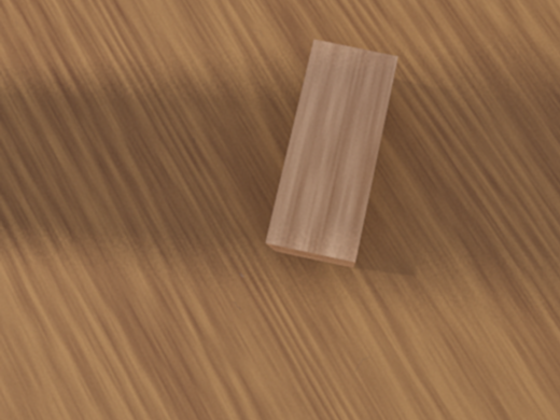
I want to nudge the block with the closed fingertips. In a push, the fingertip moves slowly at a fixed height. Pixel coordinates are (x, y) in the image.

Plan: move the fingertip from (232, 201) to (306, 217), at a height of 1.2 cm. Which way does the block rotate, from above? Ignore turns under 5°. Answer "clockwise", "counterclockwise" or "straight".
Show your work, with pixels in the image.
In the image, it goes mostly right.
The center of mass is at (334, 157).
The push's line passes below the center of mass.
Pushing right, below the center of mass, turns it counterclockwise.
Answer: counterclockwise
